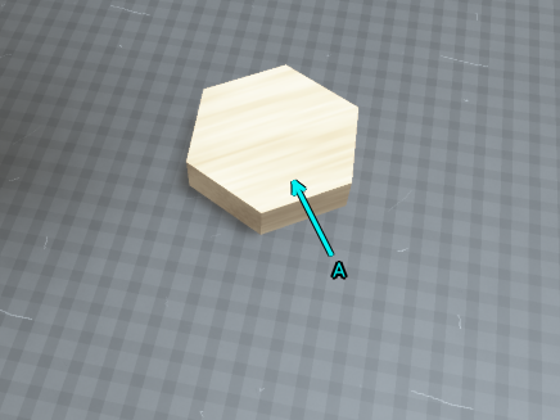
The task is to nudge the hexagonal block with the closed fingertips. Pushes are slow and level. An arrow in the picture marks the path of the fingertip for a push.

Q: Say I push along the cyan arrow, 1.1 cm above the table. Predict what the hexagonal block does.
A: It slides along with almost no turn.
